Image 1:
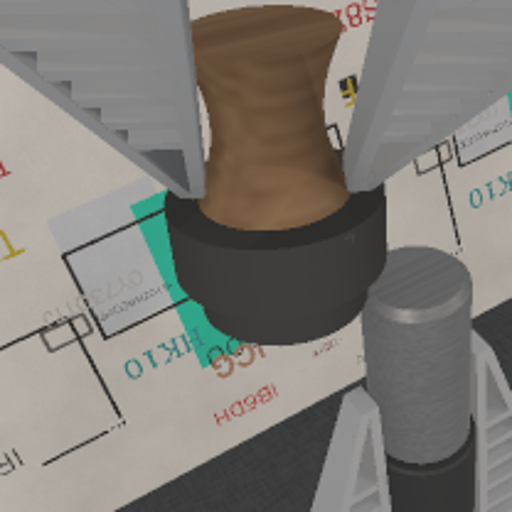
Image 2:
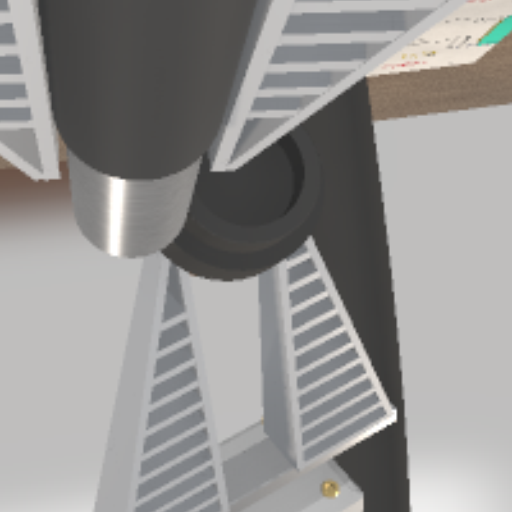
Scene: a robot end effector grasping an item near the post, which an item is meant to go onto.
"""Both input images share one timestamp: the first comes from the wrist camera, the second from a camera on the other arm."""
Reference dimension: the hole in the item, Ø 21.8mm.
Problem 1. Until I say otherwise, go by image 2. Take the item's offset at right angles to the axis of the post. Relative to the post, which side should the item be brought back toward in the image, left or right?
Left

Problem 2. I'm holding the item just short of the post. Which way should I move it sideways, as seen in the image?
Left.

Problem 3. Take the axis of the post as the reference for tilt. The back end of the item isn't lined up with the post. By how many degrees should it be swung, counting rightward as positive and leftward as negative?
+7°

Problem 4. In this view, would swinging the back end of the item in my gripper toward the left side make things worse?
Yes

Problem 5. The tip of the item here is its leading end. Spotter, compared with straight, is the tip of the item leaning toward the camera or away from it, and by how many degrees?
Toward the camera, 4°

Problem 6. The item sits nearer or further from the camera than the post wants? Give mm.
Further, 13 mm.

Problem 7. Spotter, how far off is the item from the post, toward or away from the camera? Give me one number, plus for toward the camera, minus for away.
-13 mm

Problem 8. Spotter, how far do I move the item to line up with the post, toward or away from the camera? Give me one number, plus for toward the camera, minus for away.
+13 mm
